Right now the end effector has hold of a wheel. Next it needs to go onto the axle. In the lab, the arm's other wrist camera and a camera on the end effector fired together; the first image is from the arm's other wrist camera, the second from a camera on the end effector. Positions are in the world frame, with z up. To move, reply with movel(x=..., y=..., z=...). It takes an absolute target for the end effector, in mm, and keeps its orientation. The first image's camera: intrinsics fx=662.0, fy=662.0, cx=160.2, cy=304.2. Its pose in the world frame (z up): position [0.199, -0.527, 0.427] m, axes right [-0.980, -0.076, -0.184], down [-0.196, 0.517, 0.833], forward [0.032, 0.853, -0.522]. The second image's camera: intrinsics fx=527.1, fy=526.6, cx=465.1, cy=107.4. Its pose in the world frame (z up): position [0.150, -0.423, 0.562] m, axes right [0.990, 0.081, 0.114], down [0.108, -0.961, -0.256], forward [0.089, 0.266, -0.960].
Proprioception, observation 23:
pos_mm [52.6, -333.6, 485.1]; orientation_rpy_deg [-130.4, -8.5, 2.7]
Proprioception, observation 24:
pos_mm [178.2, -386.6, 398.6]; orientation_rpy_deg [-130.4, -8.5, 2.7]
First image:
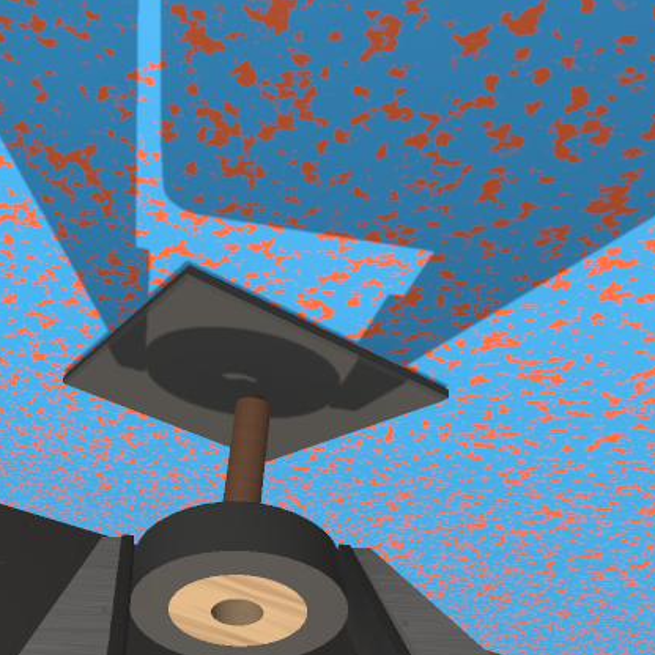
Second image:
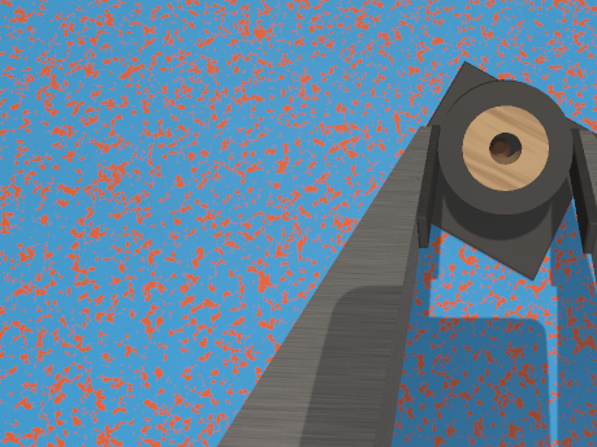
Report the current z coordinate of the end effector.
398.6 mm
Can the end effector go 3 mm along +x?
movel(x=181.2, y=-386.6, z=398.6)
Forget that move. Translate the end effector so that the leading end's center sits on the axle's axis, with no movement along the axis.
movel(x=178.4, y=-386.7, z=398.6)
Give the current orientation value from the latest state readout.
[-130.4, -8.5, 2.7]
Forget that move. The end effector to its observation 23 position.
movel(x=52.6, y=-333.6, z=485.1)
